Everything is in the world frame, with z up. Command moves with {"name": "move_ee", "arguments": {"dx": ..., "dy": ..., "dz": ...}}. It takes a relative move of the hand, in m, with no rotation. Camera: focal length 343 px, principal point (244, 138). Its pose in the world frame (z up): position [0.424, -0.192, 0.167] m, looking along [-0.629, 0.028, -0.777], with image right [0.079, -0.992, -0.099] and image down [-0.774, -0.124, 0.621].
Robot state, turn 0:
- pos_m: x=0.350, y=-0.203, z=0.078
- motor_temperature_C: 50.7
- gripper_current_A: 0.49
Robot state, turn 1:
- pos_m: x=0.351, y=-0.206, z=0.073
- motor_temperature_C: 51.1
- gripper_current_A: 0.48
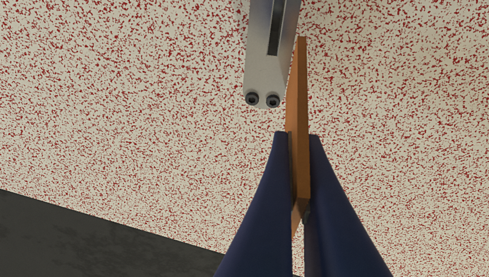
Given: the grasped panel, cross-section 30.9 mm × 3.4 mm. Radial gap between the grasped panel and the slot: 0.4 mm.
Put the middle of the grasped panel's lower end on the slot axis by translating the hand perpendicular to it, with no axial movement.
{"name": "move_ee", "arguments": {"dx": 0.017, "dy": 0.010, "dz": 0.000}}
